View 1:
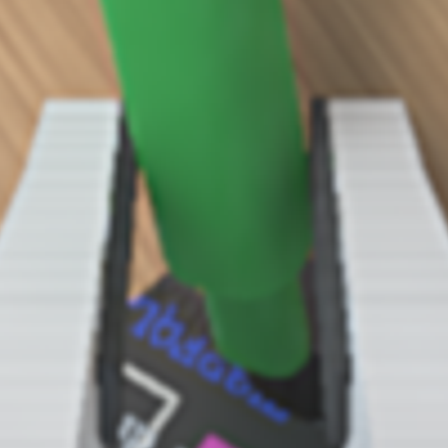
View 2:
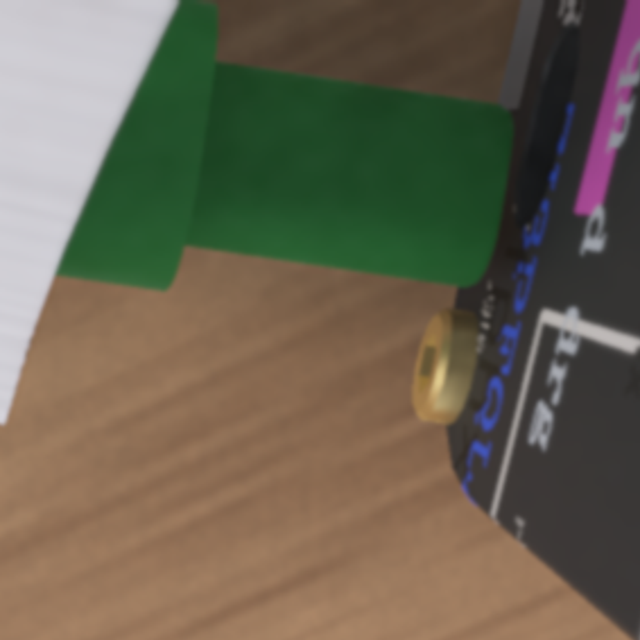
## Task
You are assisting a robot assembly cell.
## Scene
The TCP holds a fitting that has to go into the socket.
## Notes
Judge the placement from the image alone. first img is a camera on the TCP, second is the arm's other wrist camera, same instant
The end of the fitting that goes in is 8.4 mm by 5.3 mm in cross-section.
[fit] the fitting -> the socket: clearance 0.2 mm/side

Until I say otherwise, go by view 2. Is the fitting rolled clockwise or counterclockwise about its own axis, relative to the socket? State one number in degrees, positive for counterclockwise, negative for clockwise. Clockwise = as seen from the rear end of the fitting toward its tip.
+12
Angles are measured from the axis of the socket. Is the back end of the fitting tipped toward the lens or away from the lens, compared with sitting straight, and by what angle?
Toward the lens, 2°
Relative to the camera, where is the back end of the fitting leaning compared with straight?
Toward the camera
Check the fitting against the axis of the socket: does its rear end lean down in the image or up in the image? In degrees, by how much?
down, 1 degree
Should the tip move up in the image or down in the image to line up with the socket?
up
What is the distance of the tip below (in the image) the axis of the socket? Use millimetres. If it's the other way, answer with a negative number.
+3
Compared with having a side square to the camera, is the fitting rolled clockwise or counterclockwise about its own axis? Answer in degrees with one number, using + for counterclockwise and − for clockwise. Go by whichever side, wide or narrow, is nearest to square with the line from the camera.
+13
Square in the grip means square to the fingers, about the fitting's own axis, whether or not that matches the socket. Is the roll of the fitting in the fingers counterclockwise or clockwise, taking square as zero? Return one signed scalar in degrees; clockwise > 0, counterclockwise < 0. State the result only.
+23
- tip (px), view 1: x=263, y=344
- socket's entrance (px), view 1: x=298, y=378
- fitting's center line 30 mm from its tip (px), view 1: x=209, y=83
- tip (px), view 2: x=488, y=198
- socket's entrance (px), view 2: x=545, y=126
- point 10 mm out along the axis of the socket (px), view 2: x=330, y=90
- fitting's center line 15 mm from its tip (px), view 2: x=169, y=150
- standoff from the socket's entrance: 2 mm
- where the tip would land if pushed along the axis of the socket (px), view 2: x=526, y=204
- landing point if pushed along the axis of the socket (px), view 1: x=265, y=358
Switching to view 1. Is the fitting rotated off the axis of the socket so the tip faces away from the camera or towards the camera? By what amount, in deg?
away, 1 degree
